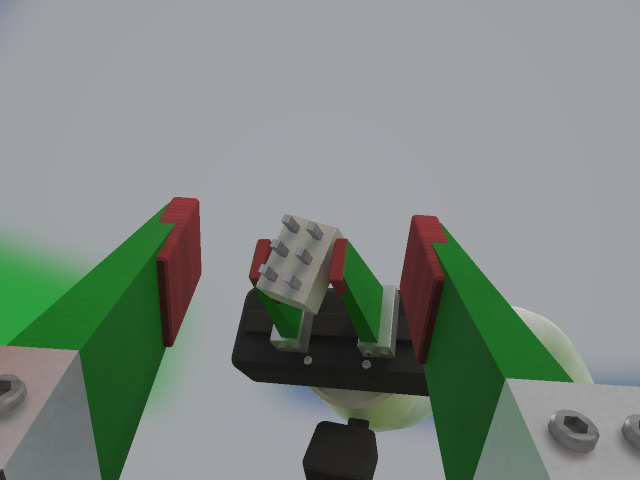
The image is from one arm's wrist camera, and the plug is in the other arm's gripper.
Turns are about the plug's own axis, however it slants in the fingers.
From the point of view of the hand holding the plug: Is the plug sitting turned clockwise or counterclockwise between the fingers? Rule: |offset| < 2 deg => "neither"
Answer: counterclockwise
